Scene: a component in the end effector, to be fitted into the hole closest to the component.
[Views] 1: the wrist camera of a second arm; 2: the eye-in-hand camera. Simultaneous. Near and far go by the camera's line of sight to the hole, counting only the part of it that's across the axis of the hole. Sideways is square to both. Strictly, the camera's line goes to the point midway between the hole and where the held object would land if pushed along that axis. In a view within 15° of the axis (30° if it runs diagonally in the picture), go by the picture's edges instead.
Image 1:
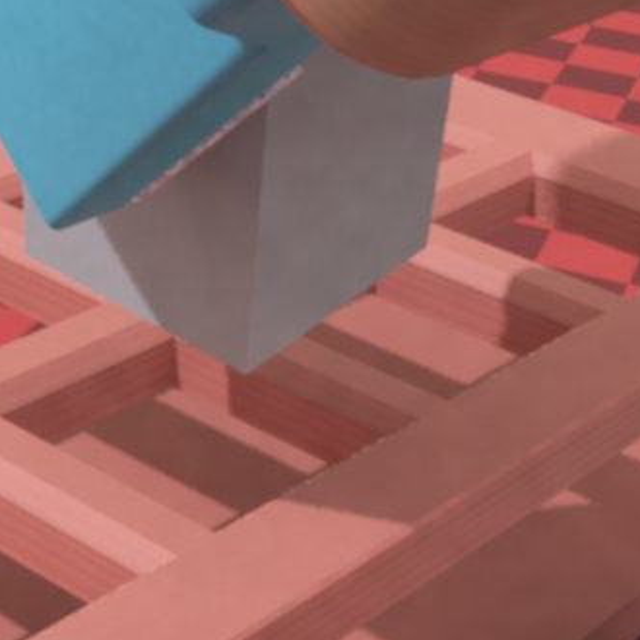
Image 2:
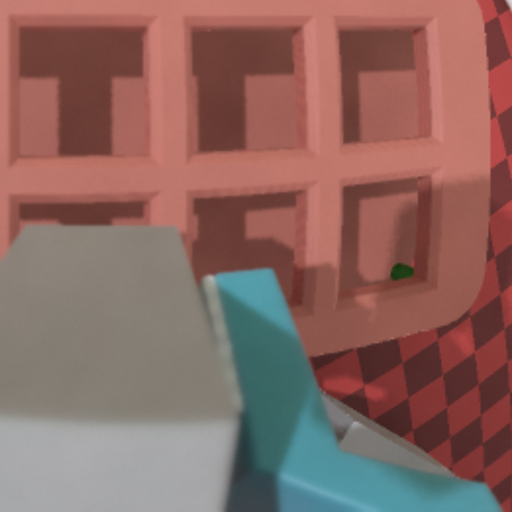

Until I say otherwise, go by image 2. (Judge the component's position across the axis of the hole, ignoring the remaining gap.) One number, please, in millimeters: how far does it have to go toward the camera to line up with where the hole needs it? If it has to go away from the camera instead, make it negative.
+0.9 mm
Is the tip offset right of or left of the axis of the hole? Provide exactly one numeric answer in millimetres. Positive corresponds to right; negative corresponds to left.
0.4
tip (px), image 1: (225, 254)
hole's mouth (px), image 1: (193, 408)
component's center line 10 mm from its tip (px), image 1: (232, 143)
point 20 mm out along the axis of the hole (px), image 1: (221, 181)
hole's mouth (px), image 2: (86, 268)
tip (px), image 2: (100, 294)
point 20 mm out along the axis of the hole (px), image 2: (100, 302)
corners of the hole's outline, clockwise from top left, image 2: (19, 204), (152, 202), (149, 325), (19, 330)
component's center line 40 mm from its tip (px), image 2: (76, 441)
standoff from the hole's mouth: 13.9 mm
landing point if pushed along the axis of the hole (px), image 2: (90, 271)
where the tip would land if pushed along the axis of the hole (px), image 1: (205, 408)
